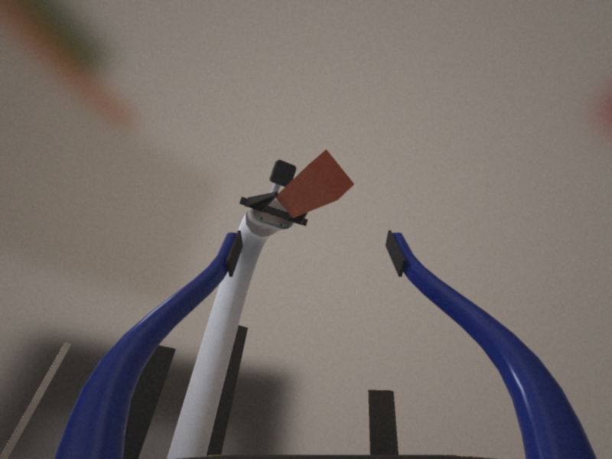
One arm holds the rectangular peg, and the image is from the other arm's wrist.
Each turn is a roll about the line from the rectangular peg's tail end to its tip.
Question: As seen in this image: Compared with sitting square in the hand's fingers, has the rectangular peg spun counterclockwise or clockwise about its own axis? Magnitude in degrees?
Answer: clockwise, 30 deg

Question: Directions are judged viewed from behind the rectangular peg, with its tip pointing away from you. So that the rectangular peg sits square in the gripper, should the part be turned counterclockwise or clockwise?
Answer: clockwise

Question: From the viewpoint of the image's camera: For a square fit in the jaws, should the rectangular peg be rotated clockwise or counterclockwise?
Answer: counterclockwise

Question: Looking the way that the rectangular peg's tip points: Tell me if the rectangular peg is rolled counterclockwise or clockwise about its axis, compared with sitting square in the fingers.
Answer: counterclockwise
